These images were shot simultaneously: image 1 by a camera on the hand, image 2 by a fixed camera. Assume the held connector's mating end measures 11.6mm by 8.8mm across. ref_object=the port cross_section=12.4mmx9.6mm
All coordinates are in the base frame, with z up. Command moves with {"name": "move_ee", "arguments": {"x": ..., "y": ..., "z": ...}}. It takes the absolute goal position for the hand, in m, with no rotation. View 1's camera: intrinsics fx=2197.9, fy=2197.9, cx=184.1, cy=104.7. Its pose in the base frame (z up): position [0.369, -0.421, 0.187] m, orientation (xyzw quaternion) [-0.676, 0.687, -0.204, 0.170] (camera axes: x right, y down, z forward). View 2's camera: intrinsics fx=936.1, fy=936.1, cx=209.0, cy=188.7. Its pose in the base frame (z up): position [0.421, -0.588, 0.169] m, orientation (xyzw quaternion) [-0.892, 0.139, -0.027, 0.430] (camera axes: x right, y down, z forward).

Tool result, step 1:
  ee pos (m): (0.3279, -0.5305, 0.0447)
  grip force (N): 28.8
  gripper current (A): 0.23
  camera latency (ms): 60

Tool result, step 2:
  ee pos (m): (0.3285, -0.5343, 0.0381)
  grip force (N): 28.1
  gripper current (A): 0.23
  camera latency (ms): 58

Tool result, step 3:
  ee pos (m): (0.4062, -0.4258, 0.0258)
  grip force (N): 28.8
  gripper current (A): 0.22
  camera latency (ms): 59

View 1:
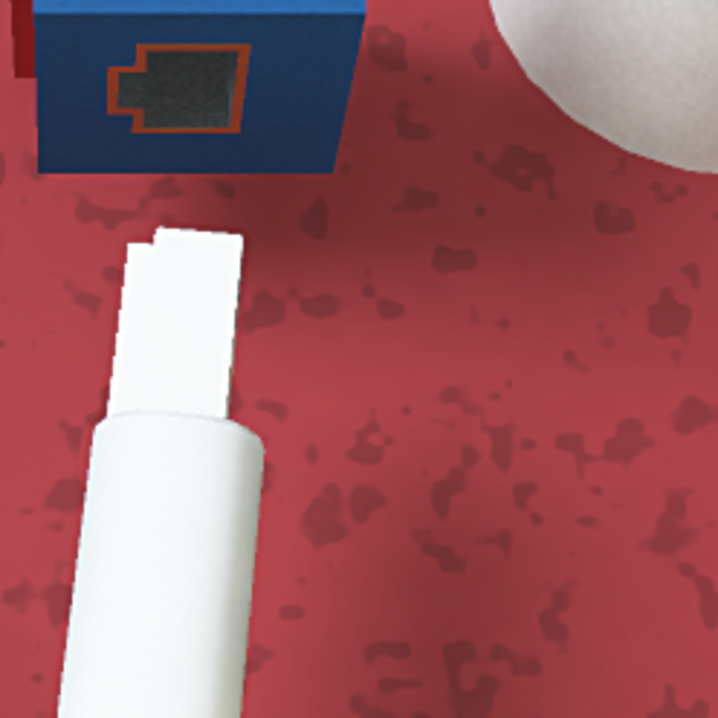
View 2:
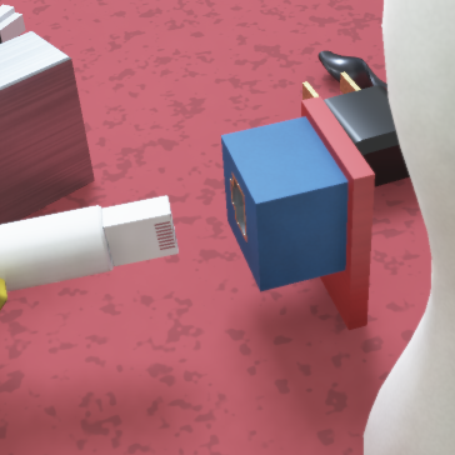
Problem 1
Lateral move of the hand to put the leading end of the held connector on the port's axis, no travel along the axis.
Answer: {"name": "move_ee", "arguments": {"x": 0.4062, "y": -0.4254, "z": 0.0258}}

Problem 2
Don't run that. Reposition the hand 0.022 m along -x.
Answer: {"name": "move_ee", "arguments": {"x": 0.3842, "y": -0.4258, "z": 0.0258}}
